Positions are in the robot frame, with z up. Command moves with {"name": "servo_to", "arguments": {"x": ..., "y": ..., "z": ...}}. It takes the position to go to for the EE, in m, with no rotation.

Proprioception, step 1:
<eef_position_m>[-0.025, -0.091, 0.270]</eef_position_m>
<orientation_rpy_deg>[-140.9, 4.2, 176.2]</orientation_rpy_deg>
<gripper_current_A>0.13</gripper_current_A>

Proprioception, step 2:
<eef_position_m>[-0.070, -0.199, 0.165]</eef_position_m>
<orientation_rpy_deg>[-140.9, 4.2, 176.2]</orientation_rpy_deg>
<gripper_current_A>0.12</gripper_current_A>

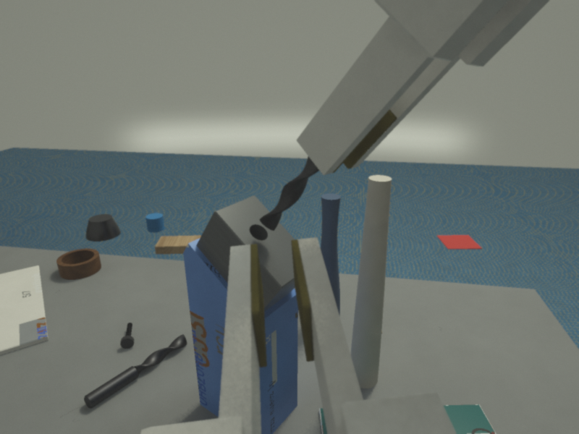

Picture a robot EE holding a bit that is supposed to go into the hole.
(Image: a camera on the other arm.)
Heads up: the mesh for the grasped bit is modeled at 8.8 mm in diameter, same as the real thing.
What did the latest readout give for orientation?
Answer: [-140.9, 4.2, 176.2]
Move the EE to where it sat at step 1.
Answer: {"name": "servo_to", "arguments": {"x": -0.025, "y": -0.091, "z": 0.270}}
